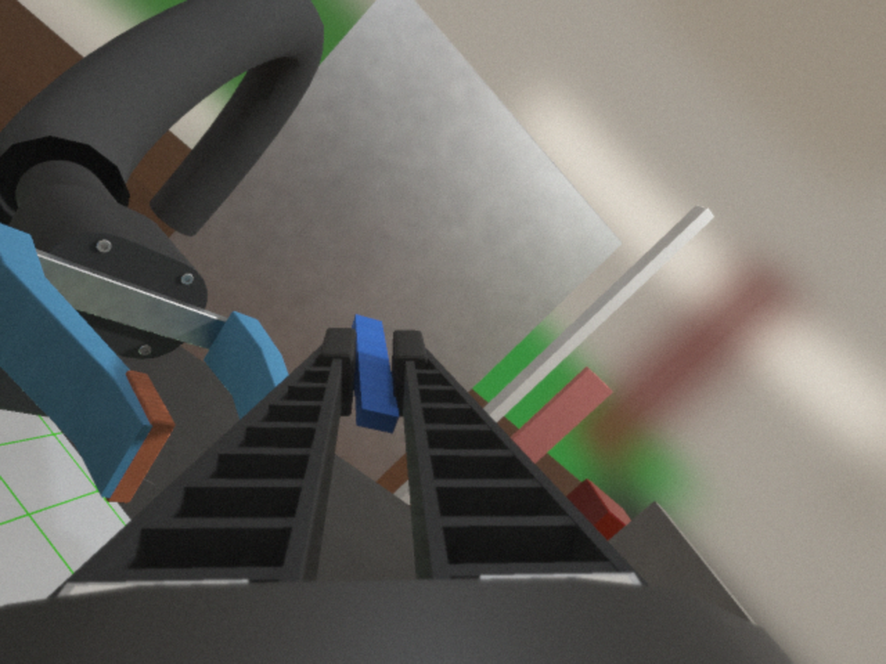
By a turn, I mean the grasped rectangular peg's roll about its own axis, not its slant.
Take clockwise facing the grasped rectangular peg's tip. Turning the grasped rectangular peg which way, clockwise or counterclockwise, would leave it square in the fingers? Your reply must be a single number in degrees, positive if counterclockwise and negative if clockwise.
-16
